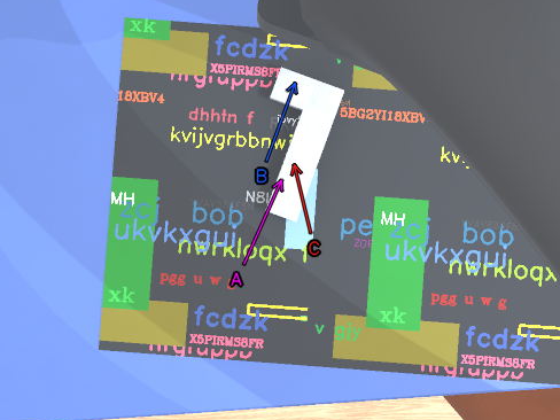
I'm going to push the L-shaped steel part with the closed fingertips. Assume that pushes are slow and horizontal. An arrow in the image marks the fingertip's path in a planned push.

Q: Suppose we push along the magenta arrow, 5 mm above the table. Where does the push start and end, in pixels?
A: From (244, 264) to (281, 180)

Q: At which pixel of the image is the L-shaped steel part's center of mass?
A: (302, 138)

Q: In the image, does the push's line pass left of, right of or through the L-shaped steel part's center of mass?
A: Through it

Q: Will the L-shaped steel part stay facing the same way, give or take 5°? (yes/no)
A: yes
